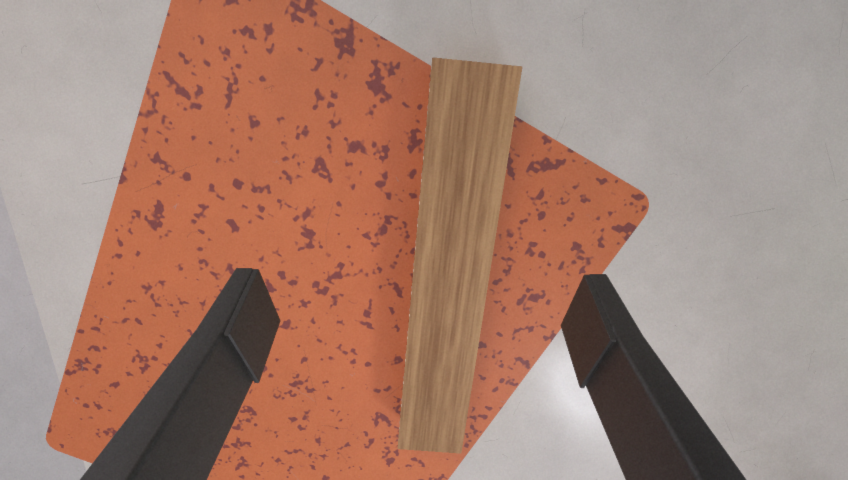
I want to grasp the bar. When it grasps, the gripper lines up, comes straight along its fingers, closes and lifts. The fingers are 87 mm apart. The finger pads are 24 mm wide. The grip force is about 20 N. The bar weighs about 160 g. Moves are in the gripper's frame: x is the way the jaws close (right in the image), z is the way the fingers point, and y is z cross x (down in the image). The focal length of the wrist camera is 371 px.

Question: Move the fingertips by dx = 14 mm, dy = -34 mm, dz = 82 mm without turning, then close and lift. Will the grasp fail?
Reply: Yes.

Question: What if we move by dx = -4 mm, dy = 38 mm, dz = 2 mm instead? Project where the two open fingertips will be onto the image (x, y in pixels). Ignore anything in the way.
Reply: (289, 355) and (528, 359)

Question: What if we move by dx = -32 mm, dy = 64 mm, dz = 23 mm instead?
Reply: (254, 342) and (446, 345)

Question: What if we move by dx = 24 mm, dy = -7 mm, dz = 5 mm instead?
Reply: (352, 268) and (653, 273)

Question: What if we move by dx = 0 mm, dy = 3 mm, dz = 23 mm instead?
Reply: (294, 250) and (549, 254)
